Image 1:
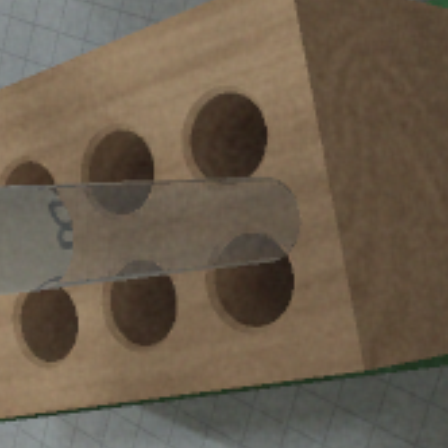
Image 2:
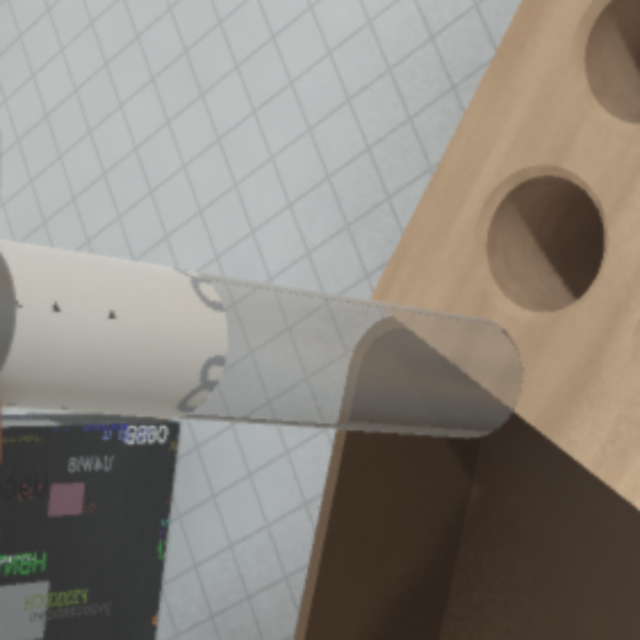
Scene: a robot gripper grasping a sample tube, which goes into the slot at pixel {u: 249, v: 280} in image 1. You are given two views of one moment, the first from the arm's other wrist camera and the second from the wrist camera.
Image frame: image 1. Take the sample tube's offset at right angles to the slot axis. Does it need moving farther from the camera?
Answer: Yes.
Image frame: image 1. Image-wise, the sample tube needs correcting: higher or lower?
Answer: Lower
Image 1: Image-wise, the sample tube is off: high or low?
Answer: High
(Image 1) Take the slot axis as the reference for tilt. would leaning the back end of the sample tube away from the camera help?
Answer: no
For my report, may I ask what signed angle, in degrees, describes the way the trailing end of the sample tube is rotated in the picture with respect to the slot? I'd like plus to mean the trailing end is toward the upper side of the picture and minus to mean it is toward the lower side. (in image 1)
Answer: -2°
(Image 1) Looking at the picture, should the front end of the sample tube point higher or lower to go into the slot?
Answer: lower
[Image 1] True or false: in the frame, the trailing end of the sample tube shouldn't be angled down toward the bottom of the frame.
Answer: True
